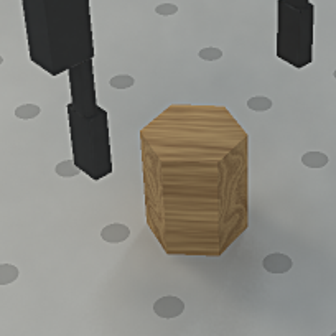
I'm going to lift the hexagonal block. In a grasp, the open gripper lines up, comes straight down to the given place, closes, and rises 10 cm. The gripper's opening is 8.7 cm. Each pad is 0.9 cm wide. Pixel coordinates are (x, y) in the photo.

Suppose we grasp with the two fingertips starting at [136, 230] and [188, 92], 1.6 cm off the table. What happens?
A finger catches its edge, and pushes it aside.
